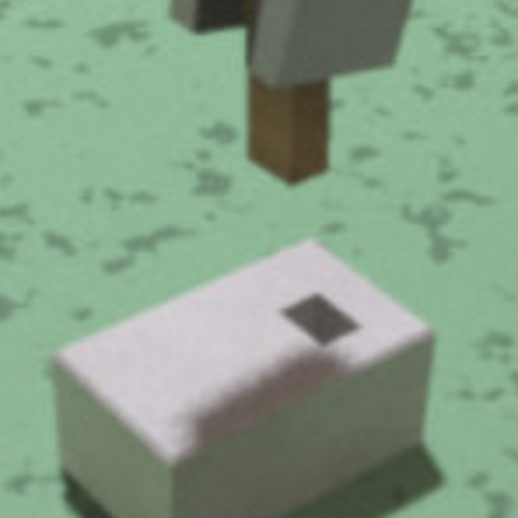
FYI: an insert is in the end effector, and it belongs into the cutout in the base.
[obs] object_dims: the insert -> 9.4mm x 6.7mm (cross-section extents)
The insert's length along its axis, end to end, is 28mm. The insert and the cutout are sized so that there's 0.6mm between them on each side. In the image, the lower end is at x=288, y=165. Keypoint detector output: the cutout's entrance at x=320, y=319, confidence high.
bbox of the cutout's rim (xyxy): [277, 292, 363, 347]
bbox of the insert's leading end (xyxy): [247, 144, 329, 187]
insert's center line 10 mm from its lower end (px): x=288, y=99
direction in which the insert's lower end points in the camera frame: [0.01, 0.76, 0.66]
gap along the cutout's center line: 29.6 mm
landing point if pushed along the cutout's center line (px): x=280, y=335
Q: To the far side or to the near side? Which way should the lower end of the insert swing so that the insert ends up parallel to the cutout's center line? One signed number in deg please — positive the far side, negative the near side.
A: 2
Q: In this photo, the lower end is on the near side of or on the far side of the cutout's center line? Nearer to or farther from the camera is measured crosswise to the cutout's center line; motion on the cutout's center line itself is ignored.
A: near side
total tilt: 3°
